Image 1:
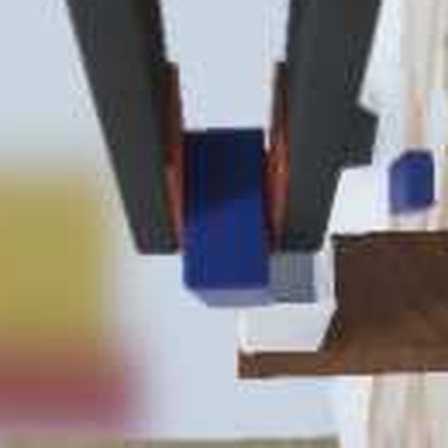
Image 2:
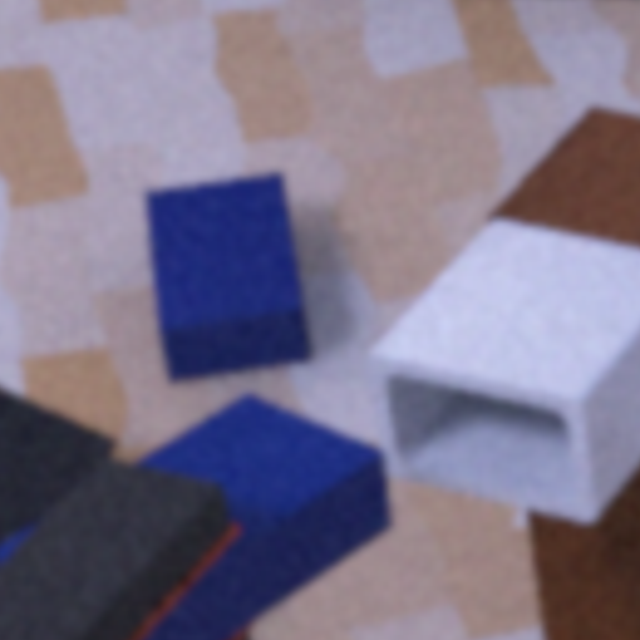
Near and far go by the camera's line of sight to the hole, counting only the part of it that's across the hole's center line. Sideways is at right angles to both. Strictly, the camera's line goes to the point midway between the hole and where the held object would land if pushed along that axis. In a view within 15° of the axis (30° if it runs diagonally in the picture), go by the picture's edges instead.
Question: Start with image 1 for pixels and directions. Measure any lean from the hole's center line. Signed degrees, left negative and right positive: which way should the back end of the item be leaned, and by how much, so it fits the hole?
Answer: +2°
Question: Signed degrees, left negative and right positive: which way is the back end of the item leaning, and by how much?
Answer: -2°
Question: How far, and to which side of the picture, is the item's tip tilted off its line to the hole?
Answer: 2° to the right
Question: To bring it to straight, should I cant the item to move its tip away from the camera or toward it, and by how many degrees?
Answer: Tip toward the camera, 13°
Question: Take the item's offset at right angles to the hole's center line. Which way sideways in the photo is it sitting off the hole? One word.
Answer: left
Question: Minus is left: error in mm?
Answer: -8.3 mm
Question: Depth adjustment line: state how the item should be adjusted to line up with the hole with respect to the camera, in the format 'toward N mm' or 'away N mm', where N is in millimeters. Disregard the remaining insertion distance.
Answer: away 8.5 mm
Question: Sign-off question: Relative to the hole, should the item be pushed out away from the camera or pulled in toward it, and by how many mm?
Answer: Out away from the camera, 8.5 mm
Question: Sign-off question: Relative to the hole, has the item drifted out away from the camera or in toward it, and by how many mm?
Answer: In toward the camera, 8.5 mm
